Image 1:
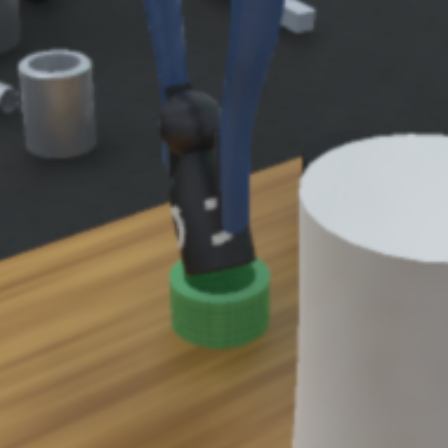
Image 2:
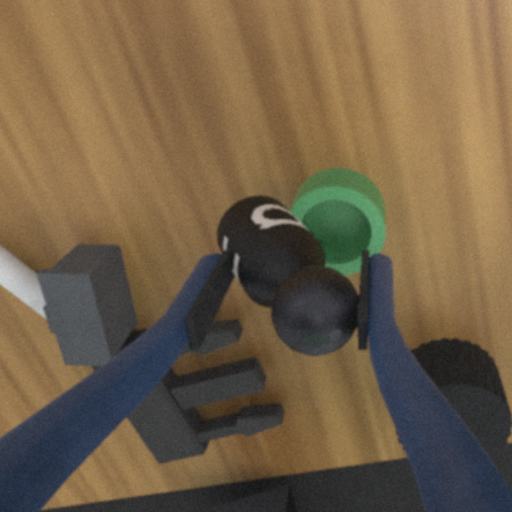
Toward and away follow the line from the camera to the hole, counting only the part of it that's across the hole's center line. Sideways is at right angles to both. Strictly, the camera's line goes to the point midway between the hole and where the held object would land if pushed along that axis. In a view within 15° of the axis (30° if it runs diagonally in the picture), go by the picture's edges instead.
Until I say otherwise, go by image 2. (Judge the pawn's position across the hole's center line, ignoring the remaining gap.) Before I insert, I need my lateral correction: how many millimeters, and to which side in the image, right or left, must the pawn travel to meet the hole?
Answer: 15.7 mm, right
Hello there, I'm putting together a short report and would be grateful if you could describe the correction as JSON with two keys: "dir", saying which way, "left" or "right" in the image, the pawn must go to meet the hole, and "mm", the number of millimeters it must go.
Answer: {"dir": "right", "mm": 15.7}
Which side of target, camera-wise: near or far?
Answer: Near.
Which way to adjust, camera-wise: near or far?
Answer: Far.
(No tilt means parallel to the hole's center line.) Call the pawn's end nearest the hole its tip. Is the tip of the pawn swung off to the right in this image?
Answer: No.
